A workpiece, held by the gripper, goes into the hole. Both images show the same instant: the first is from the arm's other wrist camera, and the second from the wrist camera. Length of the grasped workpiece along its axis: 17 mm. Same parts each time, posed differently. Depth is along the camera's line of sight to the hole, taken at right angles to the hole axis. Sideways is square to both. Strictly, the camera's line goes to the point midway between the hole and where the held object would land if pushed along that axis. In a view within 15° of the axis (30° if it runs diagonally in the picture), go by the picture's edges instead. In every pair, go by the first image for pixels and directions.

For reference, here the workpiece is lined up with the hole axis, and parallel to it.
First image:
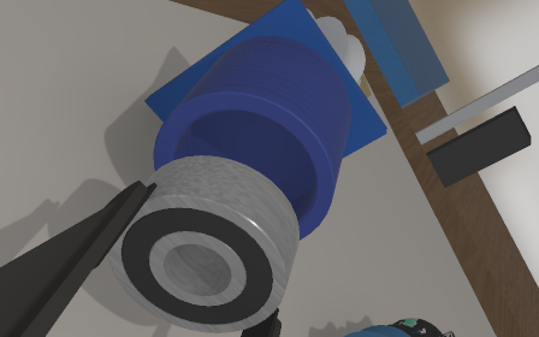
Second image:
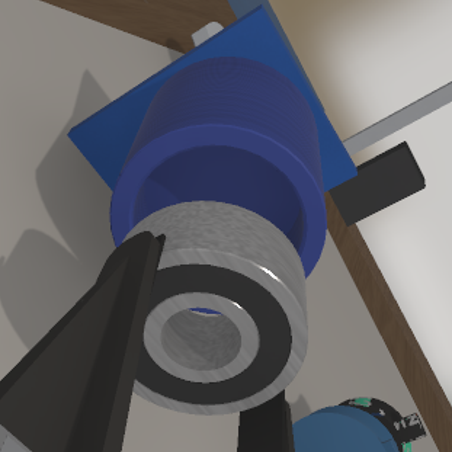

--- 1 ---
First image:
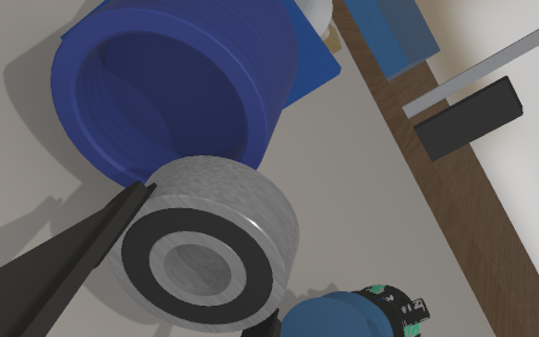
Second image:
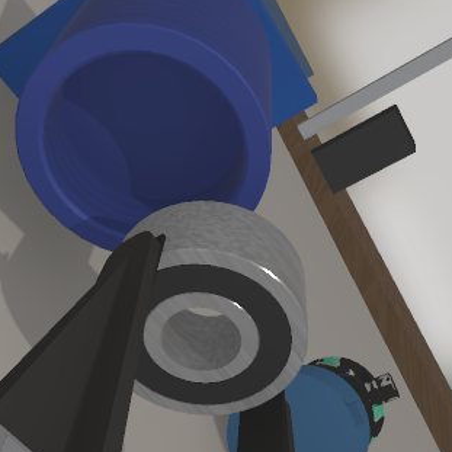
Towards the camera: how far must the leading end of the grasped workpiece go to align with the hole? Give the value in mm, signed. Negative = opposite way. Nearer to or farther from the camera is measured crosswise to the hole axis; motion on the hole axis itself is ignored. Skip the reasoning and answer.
12
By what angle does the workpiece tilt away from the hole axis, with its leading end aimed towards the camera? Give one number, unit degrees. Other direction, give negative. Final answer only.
-1.6
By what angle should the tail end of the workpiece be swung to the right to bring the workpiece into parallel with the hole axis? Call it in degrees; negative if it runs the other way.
2.1
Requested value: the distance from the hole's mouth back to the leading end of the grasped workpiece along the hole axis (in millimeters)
12 mm
